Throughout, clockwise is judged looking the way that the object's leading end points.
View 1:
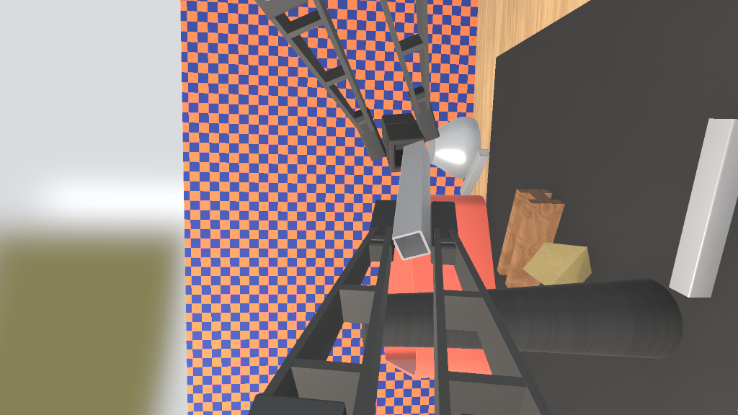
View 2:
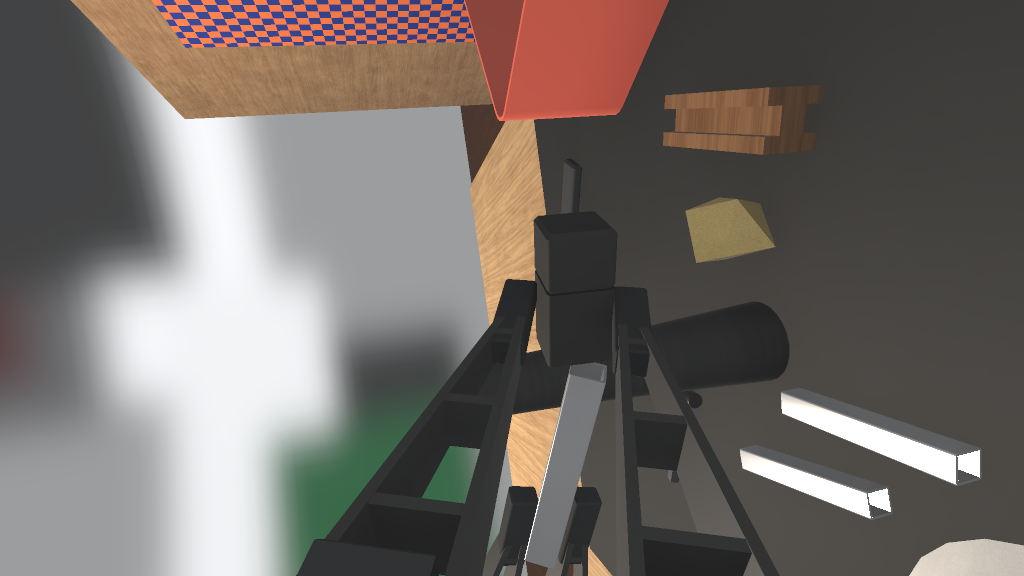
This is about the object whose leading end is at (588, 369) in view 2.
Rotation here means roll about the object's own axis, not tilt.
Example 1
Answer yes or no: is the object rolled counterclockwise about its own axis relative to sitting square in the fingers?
yes

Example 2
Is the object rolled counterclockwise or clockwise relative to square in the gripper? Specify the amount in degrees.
counterclockwise, 21 degrees
